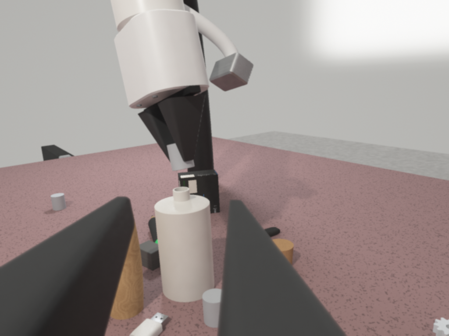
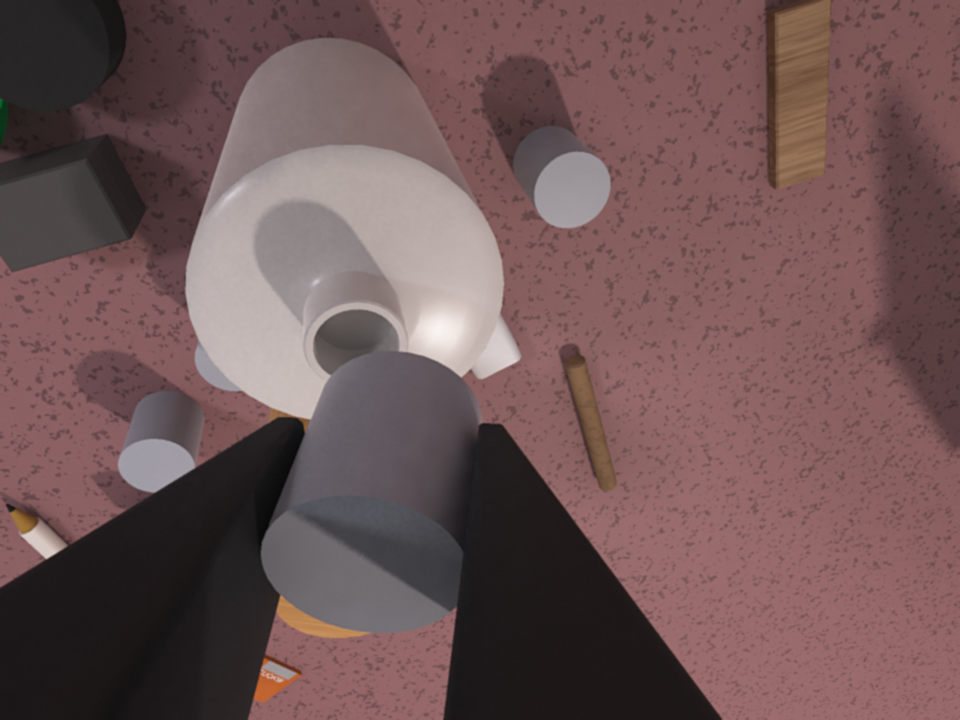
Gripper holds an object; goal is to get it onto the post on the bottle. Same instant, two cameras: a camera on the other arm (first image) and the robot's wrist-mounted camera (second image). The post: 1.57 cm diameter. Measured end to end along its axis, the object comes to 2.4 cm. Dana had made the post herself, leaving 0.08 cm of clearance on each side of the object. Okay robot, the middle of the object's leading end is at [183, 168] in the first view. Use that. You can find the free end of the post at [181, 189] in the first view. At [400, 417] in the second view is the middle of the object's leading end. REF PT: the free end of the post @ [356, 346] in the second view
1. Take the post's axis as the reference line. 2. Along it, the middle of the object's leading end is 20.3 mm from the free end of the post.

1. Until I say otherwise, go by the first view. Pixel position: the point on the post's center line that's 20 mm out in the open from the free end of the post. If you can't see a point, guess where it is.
[179, 168]
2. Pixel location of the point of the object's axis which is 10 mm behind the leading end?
[181, 158]
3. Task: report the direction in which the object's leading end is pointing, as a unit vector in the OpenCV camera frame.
[0.21, 0.98, 0.06]
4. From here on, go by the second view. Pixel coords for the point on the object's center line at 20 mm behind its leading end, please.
[372, 540]
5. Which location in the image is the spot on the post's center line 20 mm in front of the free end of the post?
[365, 430]
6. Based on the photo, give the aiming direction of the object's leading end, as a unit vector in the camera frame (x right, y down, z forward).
[0.06, -0.57, 0.82]
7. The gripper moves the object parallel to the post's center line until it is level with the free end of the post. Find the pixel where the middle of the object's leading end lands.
[386, 334]
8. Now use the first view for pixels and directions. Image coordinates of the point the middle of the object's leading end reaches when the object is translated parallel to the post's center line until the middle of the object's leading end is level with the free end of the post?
[185, 190]
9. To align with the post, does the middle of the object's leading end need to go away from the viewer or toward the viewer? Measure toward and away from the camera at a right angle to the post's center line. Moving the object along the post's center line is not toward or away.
Away
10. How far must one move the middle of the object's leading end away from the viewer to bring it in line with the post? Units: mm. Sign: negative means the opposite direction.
+3.2
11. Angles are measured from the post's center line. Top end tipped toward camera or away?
away
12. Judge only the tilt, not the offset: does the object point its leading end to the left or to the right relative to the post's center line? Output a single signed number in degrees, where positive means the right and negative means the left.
+8
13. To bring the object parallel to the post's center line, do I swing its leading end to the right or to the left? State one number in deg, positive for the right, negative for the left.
-8
